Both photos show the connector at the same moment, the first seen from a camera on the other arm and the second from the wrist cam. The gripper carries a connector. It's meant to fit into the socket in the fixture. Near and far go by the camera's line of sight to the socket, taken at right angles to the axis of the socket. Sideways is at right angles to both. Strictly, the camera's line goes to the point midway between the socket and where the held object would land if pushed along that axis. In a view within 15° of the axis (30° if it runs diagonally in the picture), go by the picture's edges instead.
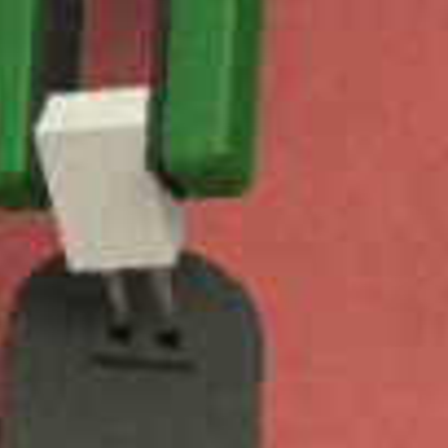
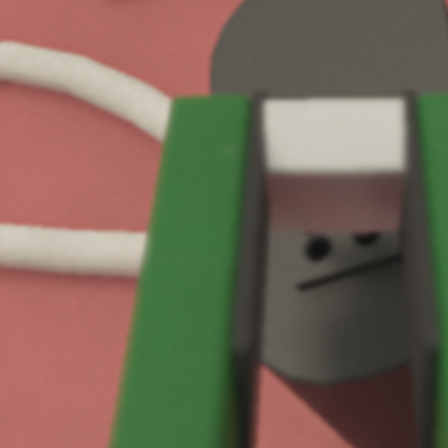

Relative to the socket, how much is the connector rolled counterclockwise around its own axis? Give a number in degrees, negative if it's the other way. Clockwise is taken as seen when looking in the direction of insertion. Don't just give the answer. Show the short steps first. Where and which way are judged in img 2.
Across its leading end, its midline runs from (299, 225) to (372, 224)
Matched to the socket, that would run from (299, 231) to (371, 218)
So it's rolled about 10° clockwise
Final answer: -10
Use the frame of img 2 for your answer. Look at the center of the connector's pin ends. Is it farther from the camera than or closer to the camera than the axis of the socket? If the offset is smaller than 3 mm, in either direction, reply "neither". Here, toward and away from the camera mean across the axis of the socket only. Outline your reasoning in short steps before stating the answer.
Img 2: leading end at (335, 225), socket at (341, 240)
Img 1: leading end at (143, 311), socket at (145, 334)
Let g be the gap along the axis, d the offset away from img 2's camera, and s the offset to the right in img 2
s ≈ 0.5 mm
In img 2 it looks 1.5 mm out along the axis: 0.56 g + 0.83 d = 1.5
In img 1 it looks 2.4 mm out along the axis: 0.61 g - 0.67 d - 0.42 s = 2.4
Solving: g = 3.6 mm, d = -0.6 mm
Final answer: neither
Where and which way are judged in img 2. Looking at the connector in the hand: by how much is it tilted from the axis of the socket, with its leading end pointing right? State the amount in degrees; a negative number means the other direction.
-10
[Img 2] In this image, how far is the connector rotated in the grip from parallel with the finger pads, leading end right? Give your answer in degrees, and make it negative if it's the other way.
0
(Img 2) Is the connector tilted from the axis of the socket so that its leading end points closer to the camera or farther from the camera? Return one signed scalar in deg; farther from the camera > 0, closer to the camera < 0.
+21
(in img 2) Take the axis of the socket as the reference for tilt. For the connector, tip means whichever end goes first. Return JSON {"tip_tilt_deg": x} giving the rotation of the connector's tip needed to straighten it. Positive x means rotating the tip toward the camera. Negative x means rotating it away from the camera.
{"tip_tilt_deg": 21}
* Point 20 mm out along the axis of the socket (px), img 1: (170, 210)
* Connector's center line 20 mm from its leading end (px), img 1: (104, 150)
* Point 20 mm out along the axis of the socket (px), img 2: (260, 140)
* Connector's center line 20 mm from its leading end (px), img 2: (335, 155)
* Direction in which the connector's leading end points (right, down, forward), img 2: [-0.02, 0.38, 0.92]
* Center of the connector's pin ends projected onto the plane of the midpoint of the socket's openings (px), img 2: (348, 241)
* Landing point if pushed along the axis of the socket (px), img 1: (138, 331)
